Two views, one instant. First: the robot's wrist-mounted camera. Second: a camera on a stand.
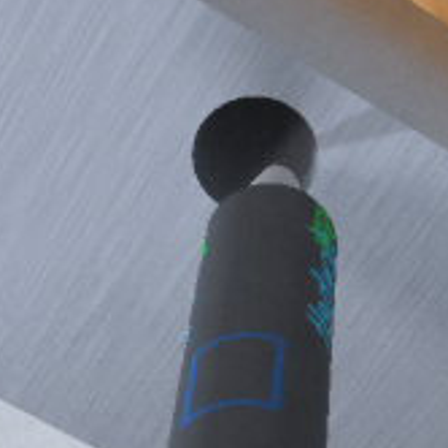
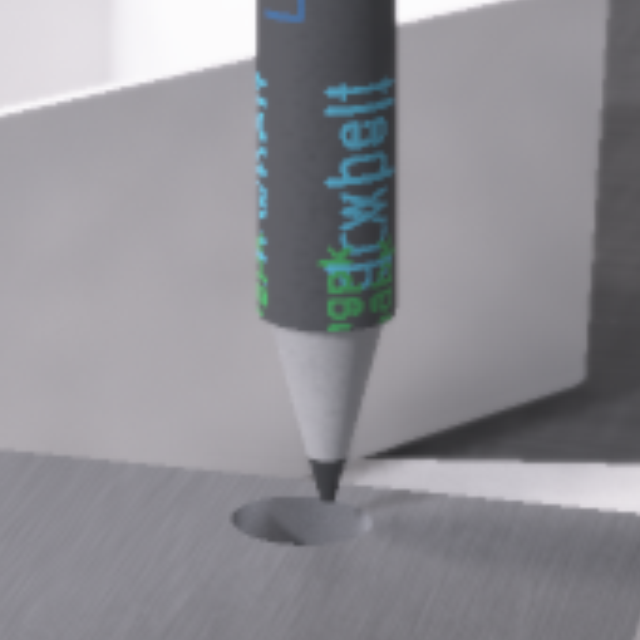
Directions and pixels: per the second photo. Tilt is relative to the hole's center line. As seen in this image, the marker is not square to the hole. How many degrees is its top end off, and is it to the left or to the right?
2 degrees, to the left
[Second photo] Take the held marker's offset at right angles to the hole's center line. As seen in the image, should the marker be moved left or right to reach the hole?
Left
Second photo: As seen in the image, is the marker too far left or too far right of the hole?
Too far right
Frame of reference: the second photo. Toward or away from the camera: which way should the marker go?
Toward the camera
